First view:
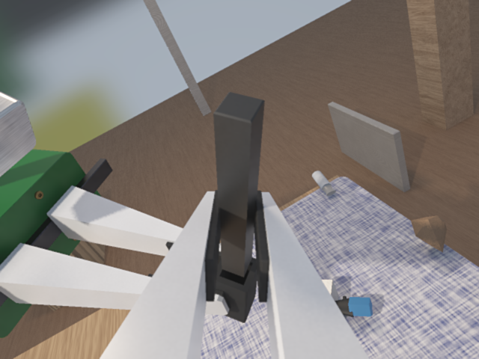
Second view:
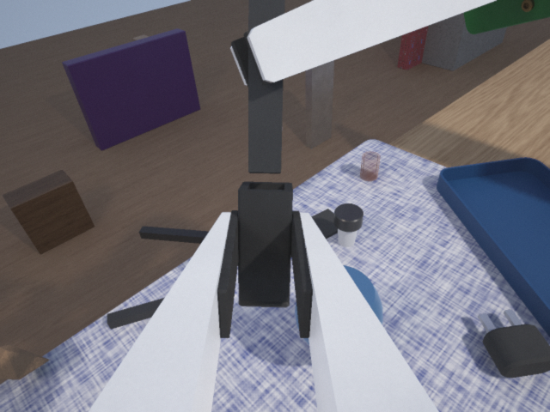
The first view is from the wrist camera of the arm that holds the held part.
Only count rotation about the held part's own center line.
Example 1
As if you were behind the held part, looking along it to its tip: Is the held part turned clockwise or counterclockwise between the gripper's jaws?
Clockwise
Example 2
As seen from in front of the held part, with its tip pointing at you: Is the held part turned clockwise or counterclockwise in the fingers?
Counterclockwise
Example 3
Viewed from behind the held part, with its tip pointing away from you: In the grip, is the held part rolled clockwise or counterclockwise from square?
Clockwise
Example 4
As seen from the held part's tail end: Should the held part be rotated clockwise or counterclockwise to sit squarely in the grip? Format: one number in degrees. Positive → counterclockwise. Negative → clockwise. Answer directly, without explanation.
21
